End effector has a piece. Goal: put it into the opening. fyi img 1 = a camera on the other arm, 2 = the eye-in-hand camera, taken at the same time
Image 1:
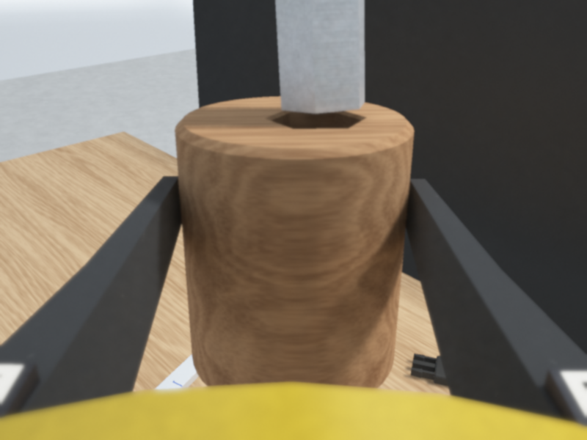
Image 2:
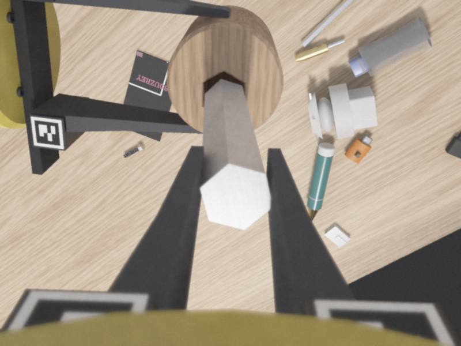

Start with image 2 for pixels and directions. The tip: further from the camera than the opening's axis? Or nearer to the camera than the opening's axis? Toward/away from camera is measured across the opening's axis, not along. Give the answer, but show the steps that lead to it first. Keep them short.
Image 2: tip at (225, 100), opening at (223, 94)
Image 1: tip at (323, 106), opening at (316, 117)
Let g be the gap along the axis, d the offset away from image 2's camera, and s the offset to the right in image 2
s ≈ 1.3 mm
In image 2 it looks 2.3 mm out along the axis: 0.3 g + 0.95 d - 0.01 s = 2.3
In image 1 it looks 2.6 mm out along the axis: 0.97 g + 0.22 s = 2.6
Solving: g = 2.4 mm, d = 1.7 mm
So: further
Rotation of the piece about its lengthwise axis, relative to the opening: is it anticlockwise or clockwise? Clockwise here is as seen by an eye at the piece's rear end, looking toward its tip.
anticlockwise
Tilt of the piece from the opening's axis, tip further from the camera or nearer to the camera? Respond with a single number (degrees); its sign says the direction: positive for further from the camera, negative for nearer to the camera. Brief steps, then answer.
If it were straight, the piece would be seen about 18° from end-on
It's seen about 15° from end-on
Its rear end leans 18 - 15 = 3° nearer to the camera, so its tip points further from the camera
So: 3
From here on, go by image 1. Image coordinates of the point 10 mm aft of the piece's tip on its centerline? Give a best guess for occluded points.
(322, 58)
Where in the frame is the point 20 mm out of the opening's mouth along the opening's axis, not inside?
(318, 20)
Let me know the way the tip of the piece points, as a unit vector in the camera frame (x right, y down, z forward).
[0.05, 0.94, 0.33]
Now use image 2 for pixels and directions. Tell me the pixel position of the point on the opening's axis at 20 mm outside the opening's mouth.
(221, 109)
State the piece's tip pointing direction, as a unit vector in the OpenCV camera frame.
[-0.04, -0.41, 0.91]
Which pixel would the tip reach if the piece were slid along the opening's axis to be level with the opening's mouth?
(225, 98)
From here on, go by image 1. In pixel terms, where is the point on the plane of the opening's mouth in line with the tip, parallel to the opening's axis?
(323, 116)
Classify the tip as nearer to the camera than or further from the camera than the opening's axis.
further
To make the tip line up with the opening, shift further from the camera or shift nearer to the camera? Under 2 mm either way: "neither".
neither
